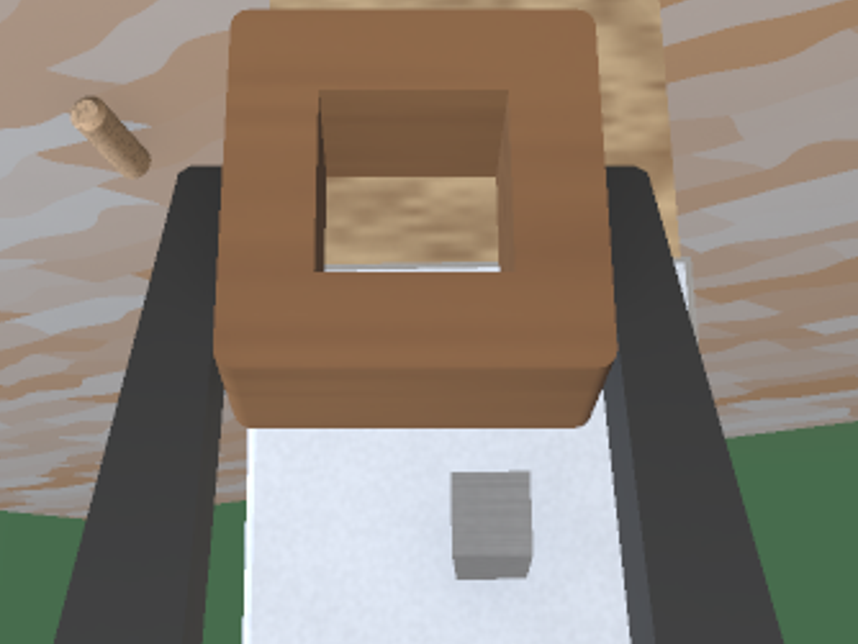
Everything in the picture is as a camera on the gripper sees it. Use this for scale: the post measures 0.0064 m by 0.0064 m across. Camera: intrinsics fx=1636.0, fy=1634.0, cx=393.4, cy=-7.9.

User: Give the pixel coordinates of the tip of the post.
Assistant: (491, 513)
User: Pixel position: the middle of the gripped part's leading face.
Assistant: (411, 257)
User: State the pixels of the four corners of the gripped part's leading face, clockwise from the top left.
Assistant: (248, 103), (573, 103), (592, 429), (233, 429)
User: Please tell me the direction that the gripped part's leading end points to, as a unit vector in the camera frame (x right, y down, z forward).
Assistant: [0.00, 0.48, 0.88]
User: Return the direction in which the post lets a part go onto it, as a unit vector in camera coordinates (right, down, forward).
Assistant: [0.05, 0.41, 0.91]
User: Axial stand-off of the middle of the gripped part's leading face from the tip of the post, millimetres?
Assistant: Unclear from nearly end-on: probably 6 to 21 mm. A look from the side would help.
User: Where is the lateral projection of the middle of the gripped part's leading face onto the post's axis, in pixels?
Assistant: (492, 486)
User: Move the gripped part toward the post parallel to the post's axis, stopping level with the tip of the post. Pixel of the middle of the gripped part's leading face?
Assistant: (419, 308)
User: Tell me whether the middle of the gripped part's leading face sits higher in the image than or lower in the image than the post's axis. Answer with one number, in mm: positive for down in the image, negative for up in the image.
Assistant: -17
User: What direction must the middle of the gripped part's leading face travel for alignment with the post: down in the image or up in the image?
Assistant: down
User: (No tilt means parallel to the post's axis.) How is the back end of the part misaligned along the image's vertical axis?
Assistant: Tilted up
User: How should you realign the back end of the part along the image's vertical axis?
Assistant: Tilt it down
